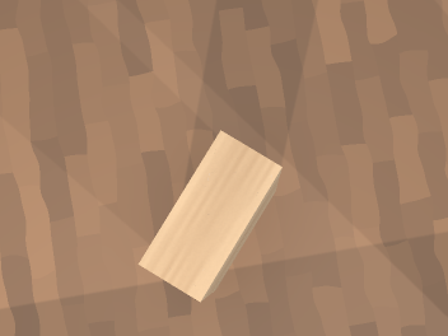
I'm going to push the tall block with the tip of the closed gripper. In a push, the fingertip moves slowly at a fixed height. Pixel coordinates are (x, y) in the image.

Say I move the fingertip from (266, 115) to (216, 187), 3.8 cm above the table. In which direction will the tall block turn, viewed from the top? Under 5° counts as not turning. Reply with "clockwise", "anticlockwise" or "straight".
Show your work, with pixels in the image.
In the image, it goes mostly down.
The center of mass is at (217, 222).
The push's line passes left of the center of mass.
Pushing down, left of the center of mass, turns it counterclockwise.
Answer: anticlockwise
